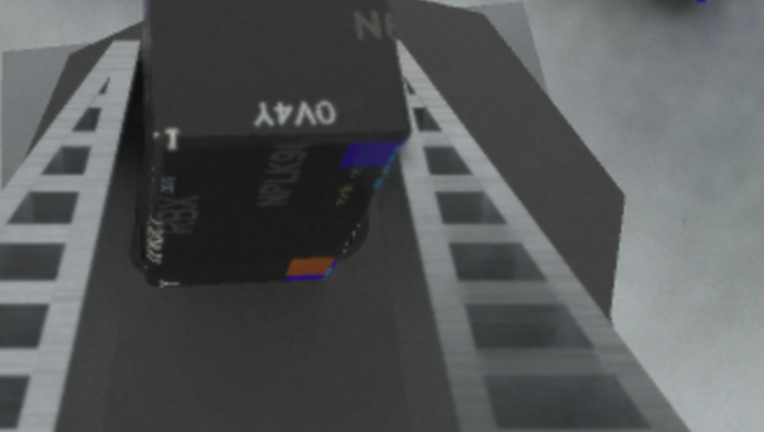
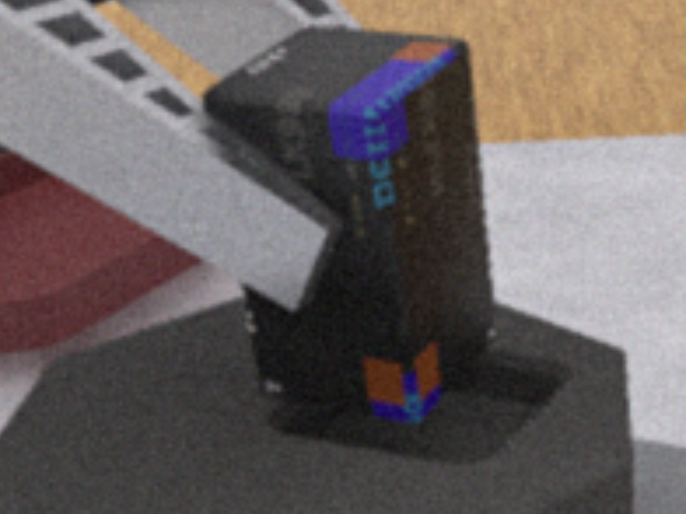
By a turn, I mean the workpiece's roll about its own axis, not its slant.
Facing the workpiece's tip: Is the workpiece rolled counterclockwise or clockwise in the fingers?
Clockwise

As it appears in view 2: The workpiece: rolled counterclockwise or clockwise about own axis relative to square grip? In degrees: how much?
Counterclockwise, 5°
